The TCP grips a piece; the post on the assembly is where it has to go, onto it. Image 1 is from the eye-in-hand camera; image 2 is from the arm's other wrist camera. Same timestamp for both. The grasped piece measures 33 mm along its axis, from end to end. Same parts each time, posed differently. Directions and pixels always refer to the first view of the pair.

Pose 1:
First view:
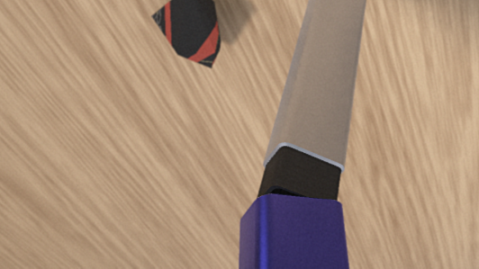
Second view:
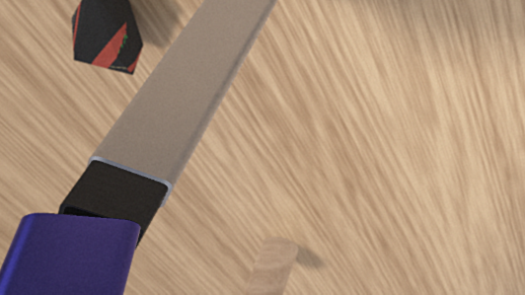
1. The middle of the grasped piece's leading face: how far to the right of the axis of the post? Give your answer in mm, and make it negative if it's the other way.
-0.6

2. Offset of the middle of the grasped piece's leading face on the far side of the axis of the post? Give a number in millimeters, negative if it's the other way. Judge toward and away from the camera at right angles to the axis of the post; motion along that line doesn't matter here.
-4.6
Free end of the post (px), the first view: [295, 208]

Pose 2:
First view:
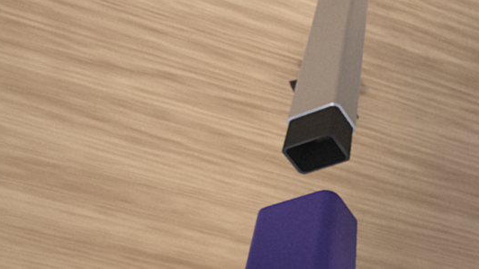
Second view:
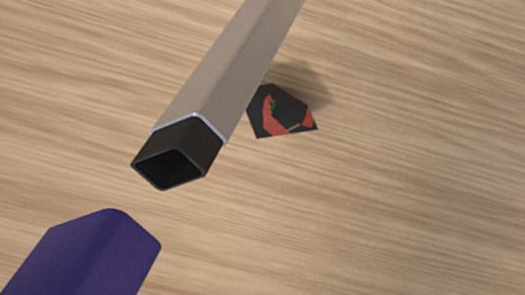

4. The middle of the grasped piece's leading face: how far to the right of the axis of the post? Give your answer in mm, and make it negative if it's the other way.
0.8

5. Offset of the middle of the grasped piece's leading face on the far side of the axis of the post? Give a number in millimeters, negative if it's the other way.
-9.2
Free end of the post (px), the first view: [316, 154]
